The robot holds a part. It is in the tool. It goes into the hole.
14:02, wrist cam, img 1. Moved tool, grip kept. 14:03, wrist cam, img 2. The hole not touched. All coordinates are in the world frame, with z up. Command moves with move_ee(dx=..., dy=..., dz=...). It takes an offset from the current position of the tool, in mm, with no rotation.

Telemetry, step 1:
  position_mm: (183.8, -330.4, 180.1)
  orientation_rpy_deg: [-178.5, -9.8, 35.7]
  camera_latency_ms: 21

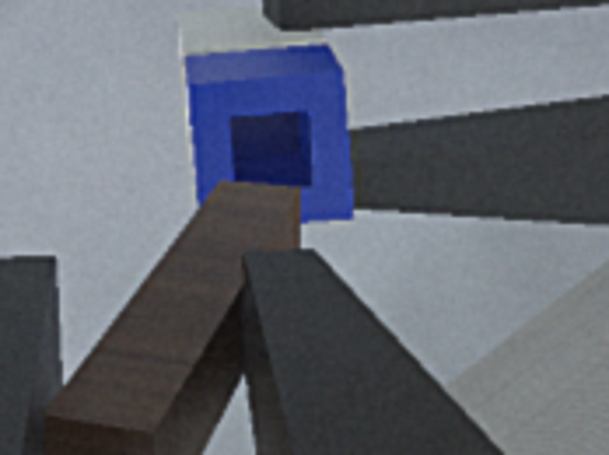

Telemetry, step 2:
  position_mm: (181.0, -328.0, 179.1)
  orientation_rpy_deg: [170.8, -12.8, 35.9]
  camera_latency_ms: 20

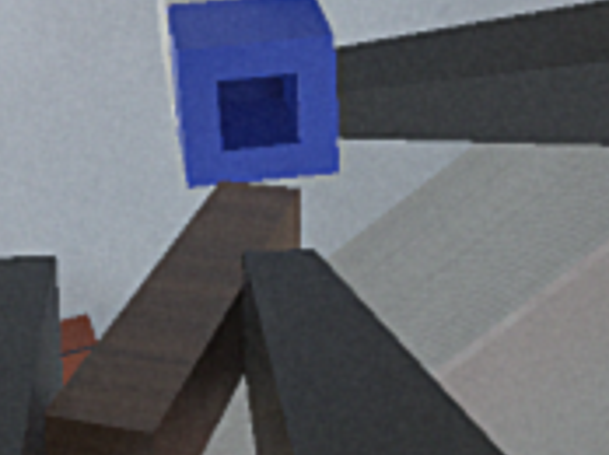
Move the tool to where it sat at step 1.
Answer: move_ee(dx=2.8, dy=-2.4, dz=1.0)
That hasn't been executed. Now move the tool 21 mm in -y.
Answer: move_ee(dx=0.0, dy=-21.0, dz=0.0)
